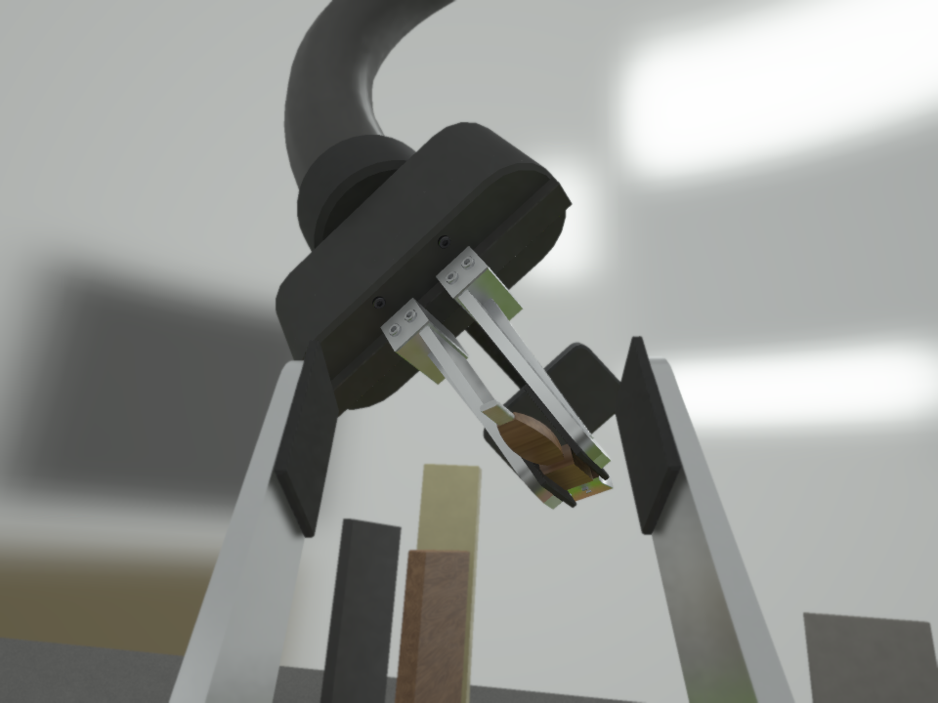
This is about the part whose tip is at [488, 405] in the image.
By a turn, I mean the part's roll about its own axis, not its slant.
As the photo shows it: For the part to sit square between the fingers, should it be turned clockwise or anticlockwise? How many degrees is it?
Anticlockwise, 22°
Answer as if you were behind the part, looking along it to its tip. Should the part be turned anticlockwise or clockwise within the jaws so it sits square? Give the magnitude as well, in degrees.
Clockwise, 22°
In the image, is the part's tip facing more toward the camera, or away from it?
Toward
